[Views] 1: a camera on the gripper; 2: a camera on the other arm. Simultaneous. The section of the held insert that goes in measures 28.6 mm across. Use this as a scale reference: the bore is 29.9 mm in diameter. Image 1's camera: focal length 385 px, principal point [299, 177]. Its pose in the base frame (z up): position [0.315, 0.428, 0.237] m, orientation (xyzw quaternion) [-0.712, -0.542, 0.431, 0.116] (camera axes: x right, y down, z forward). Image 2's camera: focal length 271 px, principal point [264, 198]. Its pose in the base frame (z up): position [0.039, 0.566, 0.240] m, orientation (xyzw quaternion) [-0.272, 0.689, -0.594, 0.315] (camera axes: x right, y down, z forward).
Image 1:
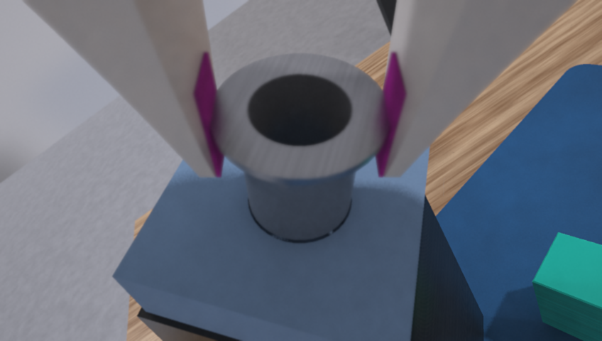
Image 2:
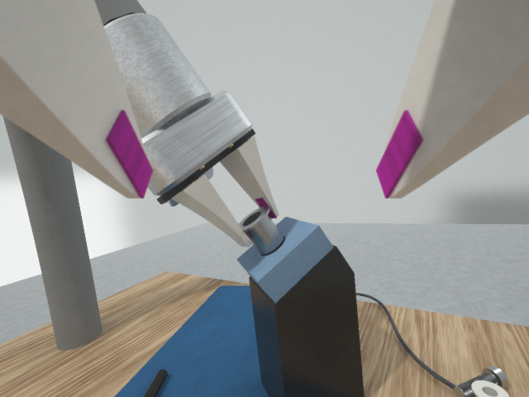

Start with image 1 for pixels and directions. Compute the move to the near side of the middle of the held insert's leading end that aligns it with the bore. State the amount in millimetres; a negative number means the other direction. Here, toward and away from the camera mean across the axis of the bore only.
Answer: -0.5
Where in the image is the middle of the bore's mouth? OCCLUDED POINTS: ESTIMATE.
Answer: [299, 196]
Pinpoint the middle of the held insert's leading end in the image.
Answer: [299, 194]
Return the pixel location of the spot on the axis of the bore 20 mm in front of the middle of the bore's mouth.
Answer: [299, 150]
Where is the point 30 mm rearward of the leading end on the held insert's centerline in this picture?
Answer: [299, 117]
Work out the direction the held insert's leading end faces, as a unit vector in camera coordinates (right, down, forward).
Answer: [0.00, 0.61, 0.80]
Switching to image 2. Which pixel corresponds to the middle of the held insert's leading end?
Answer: [271, 244]
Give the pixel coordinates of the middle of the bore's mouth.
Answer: [272, 245]
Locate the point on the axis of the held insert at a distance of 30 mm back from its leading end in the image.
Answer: [253, 220]
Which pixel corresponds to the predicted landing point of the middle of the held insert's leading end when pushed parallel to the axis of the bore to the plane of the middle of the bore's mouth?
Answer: [272, 245]
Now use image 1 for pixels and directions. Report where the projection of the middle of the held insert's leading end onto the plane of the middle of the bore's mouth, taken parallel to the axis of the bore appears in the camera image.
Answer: [299, 198]
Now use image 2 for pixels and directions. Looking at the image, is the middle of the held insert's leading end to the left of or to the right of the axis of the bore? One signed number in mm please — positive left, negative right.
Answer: 0.2
